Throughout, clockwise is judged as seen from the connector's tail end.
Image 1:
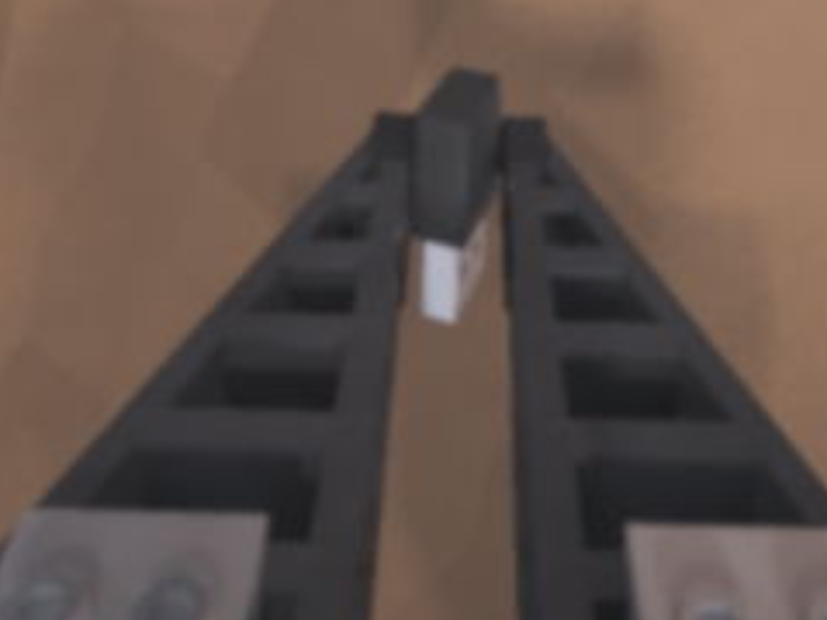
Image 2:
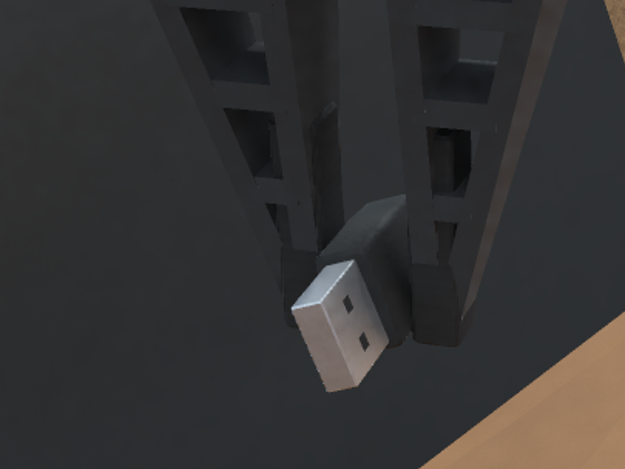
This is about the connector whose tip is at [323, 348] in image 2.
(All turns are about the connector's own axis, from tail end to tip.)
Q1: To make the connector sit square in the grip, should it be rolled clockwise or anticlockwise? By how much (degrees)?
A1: Anticlockwise, 19.8°
